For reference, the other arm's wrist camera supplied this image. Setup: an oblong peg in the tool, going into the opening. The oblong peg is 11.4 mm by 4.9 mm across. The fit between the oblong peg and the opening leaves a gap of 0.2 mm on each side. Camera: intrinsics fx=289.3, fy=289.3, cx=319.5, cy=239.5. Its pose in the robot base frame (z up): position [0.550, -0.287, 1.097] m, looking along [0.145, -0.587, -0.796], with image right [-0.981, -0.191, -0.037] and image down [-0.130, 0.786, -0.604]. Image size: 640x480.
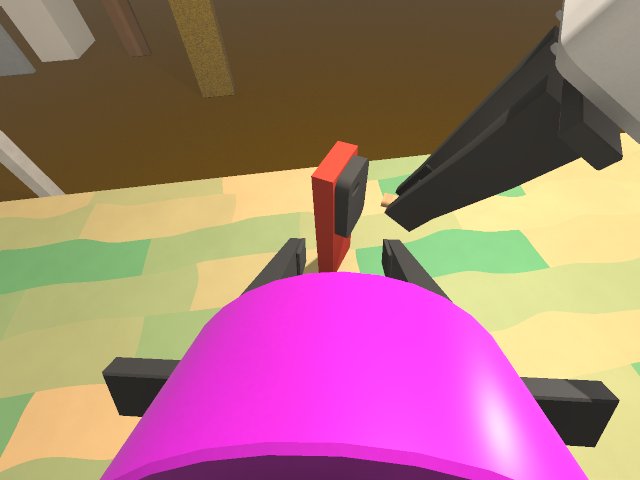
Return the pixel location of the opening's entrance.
[356, 188]
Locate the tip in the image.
[382, 199]
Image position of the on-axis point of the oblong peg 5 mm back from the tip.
[390, 201]
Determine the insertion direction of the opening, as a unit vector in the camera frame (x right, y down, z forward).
[-0.89, -0.33, 0.30]
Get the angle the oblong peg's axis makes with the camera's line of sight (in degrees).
85°
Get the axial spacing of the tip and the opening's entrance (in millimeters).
19.5 mm
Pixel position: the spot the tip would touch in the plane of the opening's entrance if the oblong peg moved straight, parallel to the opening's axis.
[355, 191]
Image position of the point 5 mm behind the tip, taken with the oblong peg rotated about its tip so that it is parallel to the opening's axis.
[390, 201]
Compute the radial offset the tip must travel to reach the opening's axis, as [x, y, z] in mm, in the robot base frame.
[0.0, -0.2, 2.1]
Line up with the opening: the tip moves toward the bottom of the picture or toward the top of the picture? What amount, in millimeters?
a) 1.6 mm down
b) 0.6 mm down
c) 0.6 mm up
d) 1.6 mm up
d
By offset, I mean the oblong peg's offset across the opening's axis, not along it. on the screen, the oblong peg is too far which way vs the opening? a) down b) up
a
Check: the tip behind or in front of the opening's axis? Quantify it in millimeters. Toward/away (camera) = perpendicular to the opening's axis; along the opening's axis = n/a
Hard to tell from this view: probably between 4.0 mm in front and 8.0 mm behind. A closer look or another angle would help.
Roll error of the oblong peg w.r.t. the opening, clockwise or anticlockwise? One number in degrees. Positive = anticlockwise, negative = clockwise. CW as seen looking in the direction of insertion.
0
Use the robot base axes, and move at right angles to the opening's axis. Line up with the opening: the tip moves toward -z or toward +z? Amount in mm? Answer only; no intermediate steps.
+z, 2.1 mm
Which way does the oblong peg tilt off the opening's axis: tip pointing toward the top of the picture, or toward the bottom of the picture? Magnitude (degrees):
Down, 3°
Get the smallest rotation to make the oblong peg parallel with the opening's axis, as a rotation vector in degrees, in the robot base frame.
[0, 0, -4]
